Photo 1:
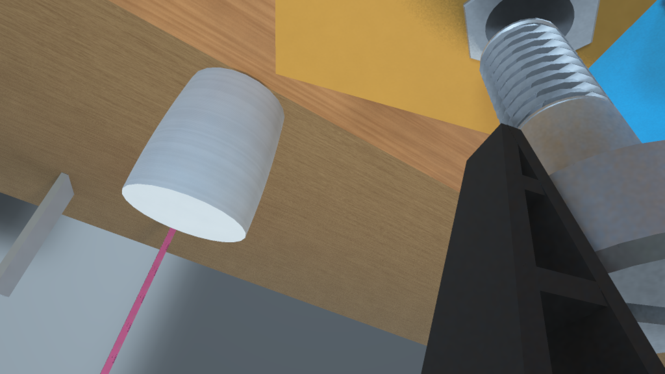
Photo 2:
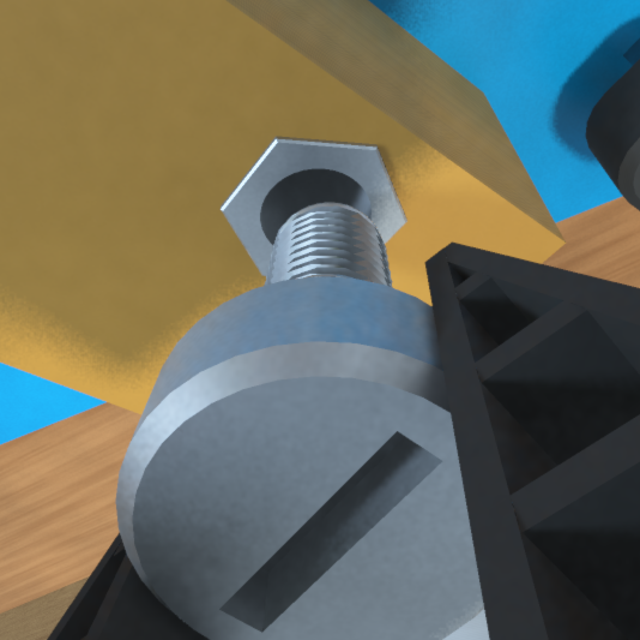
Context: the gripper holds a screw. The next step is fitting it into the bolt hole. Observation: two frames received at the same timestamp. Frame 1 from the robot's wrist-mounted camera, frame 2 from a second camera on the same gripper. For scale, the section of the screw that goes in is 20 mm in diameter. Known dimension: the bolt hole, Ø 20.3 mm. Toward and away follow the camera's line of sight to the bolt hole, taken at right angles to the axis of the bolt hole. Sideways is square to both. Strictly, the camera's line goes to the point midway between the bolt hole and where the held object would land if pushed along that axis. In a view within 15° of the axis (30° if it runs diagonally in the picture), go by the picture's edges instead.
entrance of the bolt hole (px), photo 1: (527, 25)
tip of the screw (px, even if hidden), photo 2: (329, 253)
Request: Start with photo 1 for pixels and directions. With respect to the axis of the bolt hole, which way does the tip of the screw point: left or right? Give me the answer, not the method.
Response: left
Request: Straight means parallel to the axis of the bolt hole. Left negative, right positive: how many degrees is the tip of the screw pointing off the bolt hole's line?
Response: -16°
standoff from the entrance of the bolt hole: 8.3 mm
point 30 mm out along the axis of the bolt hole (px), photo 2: (330, 333)
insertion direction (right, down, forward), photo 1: [0.24, -0.86, 0.46]
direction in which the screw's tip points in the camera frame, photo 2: [0.01, -0.43, 0.90]
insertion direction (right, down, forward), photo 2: [-0.09, -0.66, 0.74]
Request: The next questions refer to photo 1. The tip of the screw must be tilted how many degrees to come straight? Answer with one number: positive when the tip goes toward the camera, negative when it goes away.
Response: +8°
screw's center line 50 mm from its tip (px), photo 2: (326, 422)
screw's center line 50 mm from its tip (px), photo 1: (604, 212)
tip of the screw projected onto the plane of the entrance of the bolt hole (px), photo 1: (519, 32)
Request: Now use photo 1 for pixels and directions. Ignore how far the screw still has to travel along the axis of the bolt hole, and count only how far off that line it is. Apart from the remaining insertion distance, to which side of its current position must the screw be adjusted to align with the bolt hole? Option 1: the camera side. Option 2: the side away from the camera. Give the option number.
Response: 1
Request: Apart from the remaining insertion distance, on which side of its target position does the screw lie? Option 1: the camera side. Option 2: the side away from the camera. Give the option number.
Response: 2
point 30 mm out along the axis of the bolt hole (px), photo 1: (527, 115)
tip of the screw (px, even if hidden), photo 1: (519, 54)
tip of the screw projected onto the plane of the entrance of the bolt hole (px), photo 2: (325, 225)
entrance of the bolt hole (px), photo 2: (316, 216)
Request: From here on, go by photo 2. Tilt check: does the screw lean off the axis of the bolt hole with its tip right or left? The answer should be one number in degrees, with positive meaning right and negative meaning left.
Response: +4
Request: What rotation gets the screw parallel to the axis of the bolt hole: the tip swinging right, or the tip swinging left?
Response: left
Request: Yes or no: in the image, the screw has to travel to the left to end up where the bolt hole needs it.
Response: Yes
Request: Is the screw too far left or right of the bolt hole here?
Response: right
